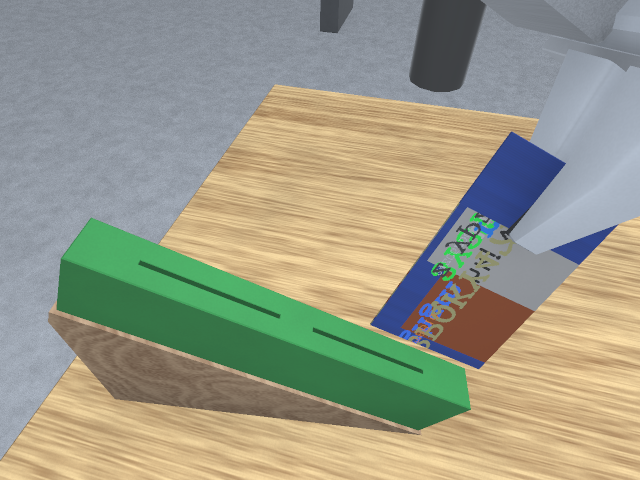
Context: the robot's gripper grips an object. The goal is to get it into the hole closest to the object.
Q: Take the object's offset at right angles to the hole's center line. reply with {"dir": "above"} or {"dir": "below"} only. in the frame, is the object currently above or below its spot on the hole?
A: {"dir": "below"}
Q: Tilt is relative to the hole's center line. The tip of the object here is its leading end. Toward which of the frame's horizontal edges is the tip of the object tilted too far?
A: Toward the bottom edge
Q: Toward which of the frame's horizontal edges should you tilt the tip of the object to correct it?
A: Toward the top edge
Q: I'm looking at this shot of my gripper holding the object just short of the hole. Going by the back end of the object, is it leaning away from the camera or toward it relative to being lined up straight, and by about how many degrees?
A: Away from the camera, 12°
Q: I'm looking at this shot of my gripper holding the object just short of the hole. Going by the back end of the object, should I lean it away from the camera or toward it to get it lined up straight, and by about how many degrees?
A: Toward the camera, 12°
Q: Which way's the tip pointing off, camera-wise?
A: Toward the camera.
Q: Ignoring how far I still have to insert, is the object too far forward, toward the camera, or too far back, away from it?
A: It's too far back.
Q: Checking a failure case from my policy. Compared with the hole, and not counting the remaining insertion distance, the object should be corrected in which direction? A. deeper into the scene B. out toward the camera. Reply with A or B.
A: B
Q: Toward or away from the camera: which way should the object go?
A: Toward the camera
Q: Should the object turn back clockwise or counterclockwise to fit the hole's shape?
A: counterclockwise
